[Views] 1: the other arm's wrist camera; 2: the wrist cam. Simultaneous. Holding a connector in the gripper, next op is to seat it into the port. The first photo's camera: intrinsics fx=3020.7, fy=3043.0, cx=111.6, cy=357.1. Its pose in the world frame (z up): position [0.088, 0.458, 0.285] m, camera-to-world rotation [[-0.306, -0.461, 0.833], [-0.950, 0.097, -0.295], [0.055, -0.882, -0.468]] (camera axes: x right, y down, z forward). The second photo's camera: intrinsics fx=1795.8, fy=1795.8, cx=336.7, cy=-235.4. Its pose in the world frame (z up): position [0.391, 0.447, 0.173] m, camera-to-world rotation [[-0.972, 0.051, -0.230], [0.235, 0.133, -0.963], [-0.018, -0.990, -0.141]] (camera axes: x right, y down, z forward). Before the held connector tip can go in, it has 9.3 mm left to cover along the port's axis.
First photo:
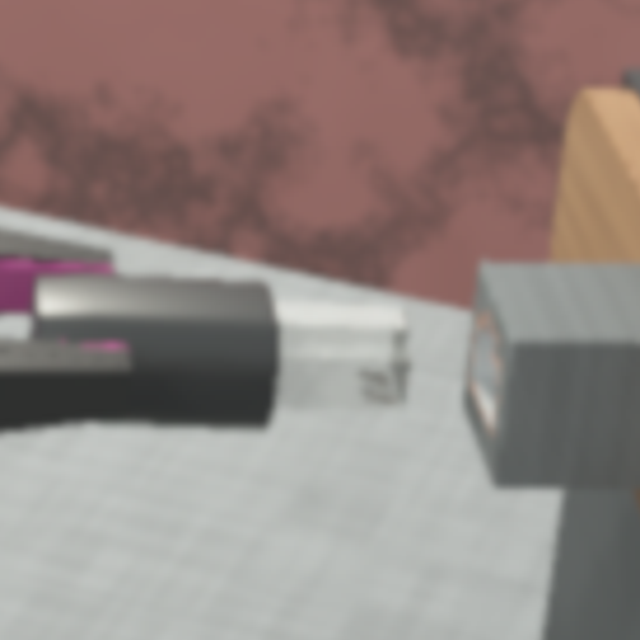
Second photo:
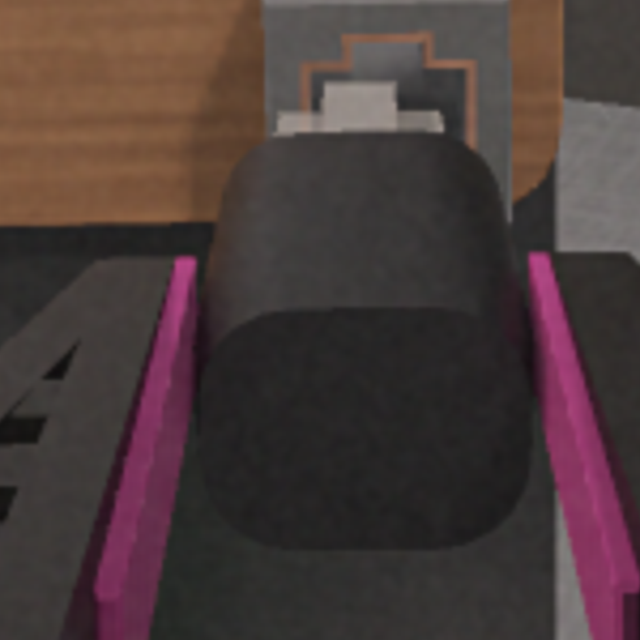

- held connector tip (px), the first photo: (400, 361)
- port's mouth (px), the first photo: (485, 374)
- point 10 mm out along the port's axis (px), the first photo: (397, 373)
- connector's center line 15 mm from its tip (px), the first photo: (268, 355)
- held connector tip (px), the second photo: (360, 155)
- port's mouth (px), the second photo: (388, 114)
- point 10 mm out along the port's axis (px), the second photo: (393, 161)
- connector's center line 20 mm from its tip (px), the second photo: (362, 262)
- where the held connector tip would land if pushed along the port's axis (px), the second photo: (357, 113)
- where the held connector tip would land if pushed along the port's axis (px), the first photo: (481, 362)

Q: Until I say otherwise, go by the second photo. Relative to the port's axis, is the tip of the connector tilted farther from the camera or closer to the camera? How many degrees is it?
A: 2 degrees farther

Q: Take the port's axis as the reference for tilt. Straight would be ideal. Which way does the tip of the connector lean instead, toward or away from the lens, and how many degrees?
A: Away from the lens, 2°

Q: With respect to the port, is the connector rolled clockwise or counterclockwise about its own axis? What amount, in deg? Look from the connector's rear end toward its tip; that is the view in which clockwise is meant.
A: 0 degrees
